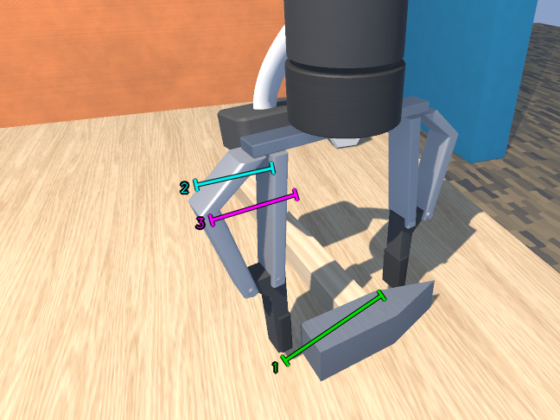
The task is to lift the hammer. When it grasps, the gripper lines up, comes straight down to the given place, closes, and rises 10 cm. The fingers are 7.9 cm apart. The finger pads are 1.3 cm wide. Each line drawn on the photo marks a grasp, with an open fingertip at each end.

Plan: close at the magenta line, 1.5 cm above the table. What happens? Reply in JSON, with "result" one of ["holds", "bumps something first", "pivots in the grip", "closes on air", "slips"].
{"result": "pivots in the grip"}
